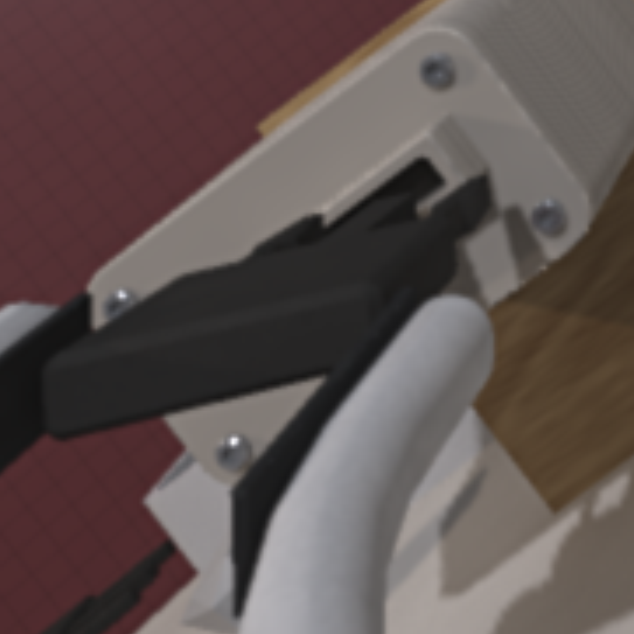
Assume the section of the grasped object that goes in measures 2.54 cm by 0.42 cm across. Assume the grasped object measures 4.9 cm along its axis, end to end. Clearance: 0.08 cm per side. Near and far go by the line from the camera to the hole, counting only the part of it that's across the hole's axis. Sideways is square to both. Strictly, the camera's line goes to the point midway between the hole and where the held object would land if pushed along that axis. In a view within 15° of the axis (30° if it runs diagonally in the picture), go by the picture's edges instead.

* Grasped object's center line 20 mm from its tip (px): (336, 262)
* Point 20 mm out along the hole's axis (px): (269, 324)
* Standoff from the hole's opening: 0.0020 m
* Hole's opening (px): (354, 232)

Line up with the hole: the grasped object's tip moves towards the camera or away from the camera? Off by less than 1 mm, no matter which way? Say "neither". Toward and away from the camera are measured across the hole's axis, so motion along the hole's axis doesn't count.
Away

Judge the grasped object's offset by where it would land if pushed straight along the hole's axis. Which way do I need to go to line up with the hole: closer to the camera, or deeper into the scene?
Deeper into the scene.

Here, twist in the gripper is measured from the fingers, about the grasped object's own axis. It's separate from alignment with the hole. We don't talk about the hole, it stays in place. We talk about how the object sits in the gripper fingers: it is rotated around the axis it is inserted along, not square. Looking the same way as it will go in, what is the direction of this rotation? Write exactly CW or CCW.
CCW

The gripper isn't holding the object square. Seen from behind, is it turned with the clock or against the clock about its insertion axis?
It's turned against the clock.
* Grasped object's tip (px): (397, 212)

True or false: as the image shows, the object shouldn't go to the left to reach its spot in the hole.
False

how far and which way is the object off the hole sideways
2.4 mm right
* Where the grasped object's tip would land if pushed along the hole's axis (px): (404, 204)
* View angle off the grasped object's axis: 22°
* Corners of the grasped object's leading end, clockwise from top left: (302, 216), (487, 173), (492, 208), (305, 251)

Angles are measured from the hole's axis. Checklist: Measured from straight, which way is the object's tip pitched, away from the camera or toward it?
The tip is pitched 13° away from the camera.

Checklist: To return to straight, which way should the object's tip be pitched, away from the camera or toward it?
The tip should be pitched 13° toward the camera.
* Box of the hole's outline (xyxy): [258, 152, 451, 312]

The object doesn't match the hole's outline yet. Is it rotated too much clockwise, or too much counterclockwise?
It's rotated too much clockwise.
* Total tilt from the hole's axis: 14°
